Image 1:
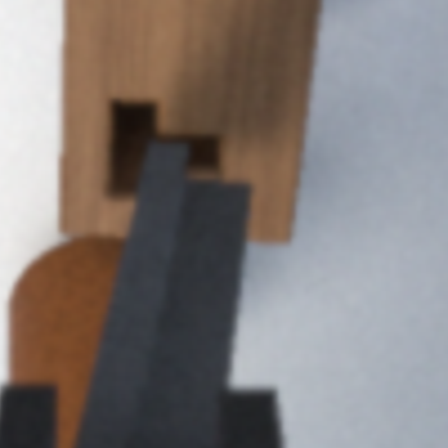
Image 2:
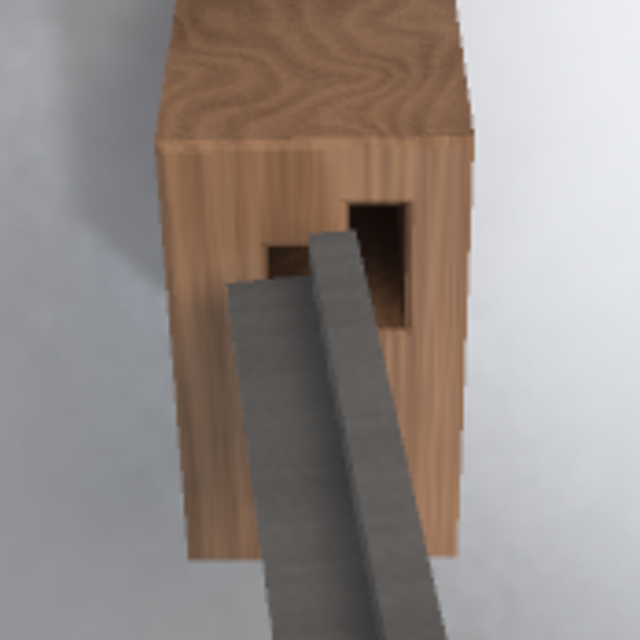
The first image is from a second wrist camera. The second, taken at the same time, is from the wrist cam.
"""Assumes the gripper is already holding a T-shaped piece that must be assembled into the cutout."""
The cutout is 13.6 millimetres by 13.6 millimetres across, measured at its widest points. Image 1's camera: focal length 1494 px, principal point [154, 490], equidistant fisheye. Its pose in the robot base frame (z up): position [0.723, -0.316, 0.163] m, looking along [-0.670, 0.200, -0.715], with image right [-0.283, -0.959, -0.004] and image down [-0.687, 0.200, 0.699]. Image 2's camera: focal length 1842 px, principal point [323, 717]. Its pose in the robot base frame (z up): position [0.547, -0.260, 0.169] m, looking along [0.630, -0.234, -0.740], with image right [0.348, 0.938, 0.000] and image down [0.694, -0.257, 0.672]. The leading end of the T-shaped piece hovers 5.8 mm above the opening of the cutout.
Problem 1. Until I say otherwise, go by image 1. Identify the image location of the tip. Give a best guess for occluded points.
[200, 189]
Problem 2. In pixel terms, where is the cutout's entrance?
[166, 152]
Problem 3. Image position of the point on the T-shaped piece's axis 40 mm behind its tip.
[166, 379]
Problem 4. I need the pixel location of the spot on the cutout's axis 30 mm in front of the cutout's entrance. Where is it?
[166, 299]
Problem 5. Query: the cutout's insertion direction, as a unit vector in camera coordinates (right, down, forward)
[0.00, -0.70, 0.72]
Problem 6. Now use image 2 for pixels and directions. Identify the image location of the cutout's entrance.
[336, 271]
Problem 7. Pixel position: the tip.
[292, 288]
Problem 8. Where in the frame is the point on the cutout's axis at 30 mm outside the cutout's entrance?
[338, 443]
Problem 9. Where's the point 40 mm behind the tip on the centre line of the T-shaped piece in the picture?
[341, 570]
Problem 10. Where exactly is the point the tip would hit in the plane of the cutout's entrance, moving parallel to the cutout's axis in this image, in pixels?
[292, 259]
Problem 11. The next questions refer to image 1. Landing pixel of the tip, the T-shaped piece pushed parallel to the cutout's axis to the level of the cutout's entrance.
[199, 163]
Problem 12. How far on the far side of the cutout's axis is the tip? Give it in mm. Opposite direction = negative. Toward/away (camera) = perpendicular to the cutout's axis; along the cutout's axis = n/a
+1.7
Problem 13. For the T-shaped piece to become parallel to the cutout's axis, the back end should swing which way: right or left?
right
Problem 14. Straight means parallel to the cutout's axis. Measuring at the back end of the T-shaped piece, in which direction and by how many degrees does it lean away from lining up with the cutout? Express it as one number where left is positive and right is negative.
+6°
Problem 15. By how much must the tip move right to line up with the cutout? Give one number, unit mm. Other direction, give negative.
-4.1
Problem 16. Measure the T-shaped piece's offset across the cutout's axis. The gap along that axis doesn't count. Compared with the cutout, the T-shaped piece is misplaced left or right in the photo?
Right
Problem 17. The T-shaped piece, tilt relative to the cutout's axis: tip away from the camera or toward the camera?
away
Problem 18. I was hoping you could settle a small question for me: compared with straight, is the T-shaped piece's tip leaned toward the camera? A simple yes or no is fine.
No
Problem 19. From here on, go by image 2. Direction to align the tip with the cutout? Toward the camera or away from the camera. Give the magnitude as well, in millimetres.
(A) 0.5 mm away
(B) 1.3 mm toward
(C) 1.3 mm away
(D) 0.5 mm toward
C
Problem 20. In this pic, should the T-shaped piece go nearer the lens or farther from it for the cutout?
Farther
